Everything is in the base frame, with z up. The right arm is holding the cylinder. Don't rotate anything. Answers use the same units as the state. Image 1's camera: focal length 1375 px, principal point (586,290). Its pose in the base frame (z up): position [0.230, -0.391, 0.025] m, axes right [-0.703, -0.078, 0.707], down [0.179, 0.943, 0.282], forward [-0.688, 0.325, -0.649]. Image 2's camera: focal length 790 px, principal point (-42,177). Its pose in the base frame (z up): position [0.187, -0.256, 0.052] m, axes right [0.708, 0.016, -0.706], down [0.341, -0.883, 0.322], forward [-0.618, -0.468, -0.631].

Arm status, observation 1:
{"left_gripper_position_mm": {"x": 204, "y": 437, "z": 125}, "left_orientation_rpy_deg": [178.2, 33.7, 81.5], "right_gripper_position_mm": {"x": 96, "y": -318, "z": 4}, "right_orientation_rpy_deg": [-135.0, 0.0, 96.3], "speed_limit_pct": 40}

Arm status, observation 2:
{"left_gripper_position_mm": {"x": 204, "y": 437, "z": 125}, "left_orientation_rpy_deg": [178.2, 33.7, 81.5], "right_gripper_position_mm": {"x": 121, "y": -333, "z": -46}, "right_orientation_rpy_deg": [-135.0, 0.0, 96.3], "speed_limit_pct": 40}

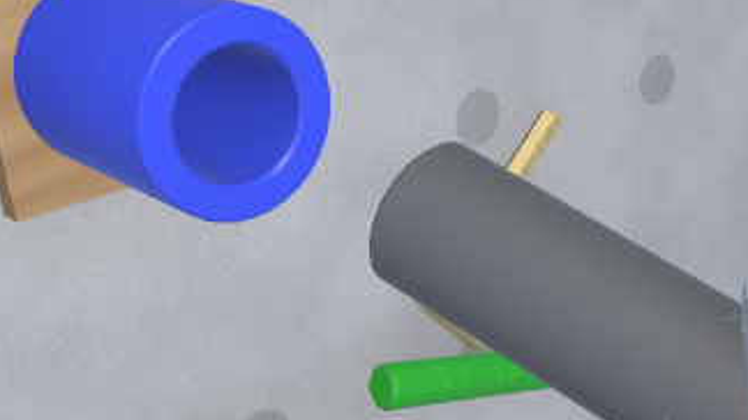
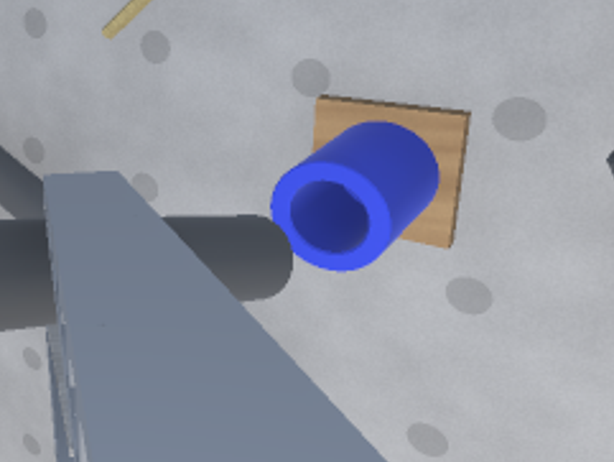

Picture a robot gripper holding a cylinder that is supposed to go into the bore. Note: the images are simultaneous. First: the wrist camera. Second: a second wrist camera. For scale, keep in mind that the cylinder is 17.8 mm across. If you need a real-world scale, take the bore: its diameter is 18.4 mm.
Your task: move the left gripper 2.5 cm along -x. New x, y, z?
{"x": 179, "y": 437, "z": 125}
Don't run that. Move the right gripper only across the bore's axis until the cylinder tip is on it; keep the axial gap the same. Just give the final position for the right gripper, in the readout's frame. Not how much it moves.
{"x": 123, "y": -337, "z": -46}
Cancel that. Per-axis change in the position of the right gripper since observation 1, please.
{"x": 25, "y": -15, "z": -50}
